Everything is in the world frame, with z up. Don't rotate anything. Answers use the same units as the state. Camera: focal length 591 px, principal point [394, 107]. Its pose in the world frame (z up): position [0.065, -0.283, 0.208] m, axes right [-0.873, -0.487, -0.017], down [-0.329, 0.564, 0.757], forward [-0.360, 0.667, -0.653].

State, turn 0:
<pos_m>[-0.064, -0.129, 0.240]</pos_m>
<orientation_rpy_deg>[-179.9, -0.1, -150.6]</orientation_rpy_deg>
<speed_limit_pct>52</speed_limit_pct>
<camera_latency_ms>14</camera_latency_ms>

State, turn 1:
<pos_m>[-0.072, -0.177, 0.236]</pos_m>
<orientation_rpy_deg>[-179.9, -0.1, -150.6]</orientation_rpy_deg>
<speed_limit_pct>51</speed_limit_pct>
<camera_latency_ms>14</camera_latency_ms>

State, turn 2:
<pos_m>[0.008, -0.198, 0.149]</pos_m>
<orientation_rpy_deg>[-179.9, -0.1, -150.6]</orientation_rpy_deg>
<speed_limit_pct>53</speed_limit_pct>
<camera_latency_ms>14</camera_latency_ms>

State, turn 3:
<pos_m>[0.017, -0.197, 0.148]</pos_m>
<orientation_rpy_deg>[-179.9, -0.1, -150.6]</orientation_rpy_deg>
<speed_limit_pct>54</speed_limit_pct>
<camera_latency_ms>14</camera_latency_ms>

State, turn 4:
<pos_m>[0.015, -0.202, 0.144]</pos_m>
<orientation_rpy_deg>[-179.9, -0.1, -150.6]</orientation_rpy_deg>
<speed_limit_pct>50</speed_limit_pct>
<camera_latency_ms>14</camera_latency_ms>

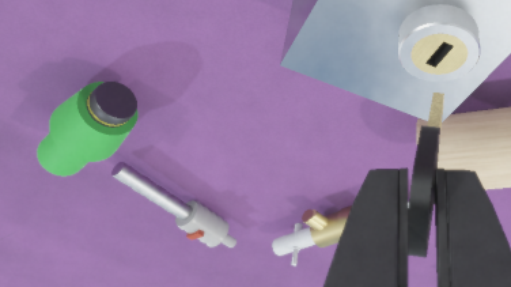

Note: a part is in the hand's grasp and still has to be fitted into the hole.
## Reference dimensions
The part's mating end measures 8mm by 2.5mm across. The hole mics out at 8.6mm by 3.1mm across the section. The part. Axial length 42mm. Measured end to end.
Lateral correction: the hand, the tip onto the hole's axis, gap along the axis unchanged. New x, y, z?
[0.015, -0.204, 0.144]
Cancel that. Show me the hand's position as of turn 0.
[-0.064, -0.129, 0.240]
